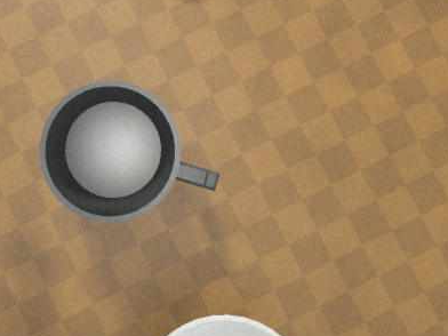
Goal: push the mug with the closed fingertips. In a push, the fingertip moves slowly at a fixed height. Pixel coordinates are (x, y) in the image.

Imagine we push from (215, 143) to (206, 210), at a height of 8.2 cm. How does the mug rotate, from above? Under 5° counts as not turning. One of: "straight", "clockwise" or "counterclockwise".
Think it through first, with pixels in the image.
In the image, it goes mostly down.
The center of mass is at (120, 152).
The push's line passes right of the center of mass.
Pushing down, right of the center of mass, turns it clockwise.
Answer: clockwise
